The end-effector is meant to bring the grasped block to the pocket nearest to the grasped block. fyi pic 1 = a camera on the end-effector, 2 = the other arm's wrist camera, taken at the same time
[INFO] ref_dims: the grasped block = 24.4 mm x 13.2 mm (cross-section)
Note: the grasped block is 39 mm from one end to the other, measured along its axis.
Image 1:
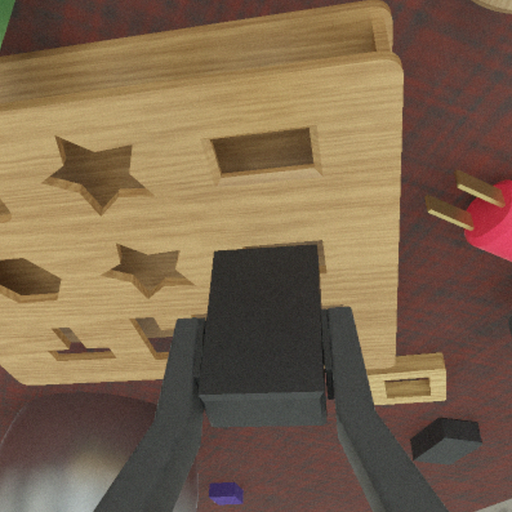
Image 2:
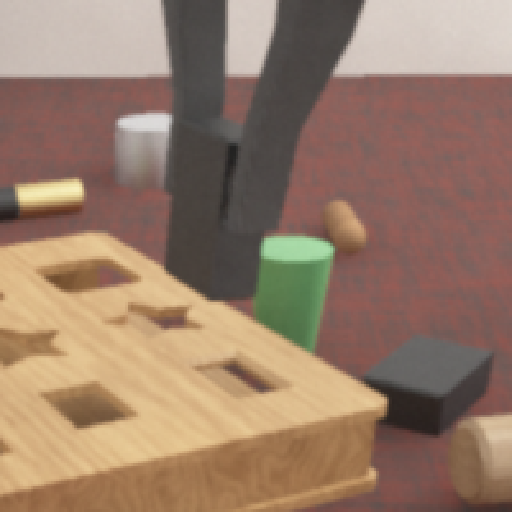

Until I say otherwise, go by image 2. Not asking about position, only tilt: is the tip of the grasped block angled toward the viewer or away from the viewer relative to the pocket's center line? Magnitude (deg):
2 degrees toward
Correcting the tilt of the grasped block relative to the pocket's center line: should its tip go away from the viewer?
Yes
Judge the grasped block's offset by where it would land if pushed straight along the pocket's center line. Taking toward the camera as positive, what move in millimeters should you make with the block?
-6 mm
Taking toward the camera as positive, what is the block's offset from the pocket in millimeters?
6 mm
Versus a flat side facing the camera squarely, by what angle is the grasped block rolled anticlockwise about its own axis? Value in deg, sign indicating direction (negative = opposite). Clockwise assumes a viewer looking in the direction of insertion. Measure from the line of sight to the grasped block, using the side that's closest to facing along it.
31
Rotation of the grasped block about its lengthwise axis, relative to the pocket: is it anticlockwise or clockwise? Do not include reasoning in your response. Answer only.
Clockwise
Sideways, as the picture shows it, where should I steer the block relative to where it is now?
Further right
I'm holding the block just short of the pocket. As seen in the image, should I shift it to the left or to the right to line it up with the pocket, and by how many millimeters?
To the right, 9 mm
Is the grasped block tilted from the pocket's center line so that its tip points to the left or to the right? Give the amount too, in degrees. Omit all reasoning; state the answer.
4 degrees left
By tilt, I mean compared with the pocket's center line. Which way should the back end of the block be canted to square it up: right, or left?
It should be canted left.
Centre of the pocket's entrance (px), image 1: [263, 158]
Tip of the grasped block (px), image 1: [268, 262]
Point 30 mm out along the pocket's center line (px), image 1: [260, 251]
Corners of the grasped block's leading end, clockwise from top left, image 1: [218, 250], [313, 244], [316, 275], [226, 280]
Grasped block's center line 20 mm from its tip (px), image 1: [266, 331]
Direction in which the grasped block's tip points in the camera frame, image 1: [0.05, -0.74, 0.67]
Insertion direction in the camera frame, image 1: [0.04, -0.79, 0.61]
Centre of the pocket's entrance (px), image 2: [236, 373]
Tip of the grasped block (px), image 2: [208, 286]
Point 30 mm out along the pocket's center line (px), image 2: [243, 264]
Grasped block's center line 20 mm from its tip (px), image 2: [217, 208]
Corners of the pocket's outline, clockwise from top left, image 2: [190, 361], [234, 352], [285, 385], [239, 395]
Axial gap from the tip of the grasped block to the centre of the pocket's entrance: 26 mm
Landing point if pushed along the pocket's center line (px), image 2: [203, 380]
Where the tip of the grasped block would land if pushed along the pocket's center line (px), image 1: [269, 185]
